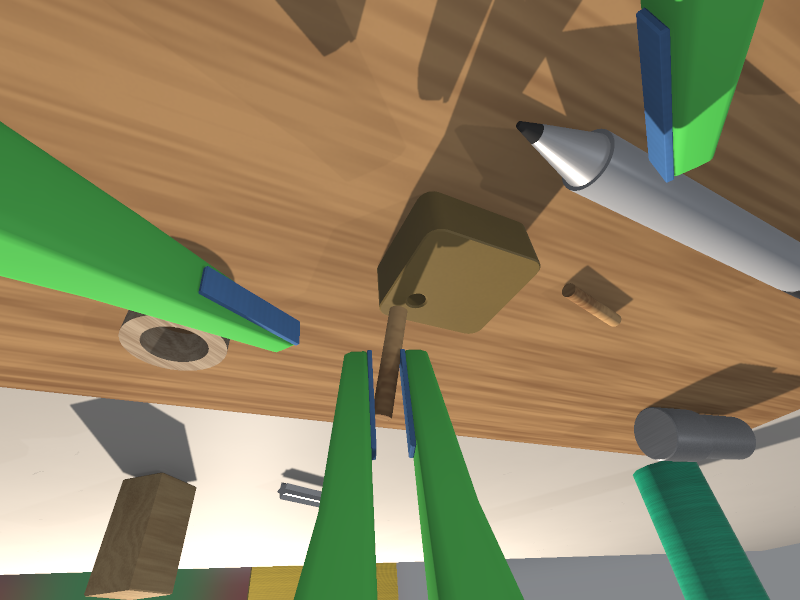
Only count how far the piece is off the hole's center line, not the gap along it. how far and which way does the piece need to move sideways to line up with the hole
5.3 mm right

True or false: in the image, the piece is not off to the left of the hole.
False

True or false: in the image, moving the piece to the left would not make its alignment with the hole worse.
False

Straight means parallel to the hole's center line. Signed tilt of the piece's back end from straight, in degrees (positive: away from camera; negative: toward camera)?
+8°

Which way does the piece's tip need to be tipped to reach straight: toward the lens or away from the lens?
Away from the lens, by 8°.

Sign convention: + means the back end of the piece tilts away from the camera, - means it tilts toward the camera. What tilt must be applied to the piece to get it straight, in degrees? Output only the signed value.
-8

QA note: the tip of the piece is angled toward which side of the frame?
Right

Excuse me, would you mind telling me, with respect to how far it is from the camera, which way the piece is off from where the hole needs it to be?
Too far from the camera

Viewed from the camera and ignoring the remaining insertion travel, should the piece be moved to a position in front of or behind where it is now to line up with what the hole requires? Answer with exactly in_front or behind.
in_front
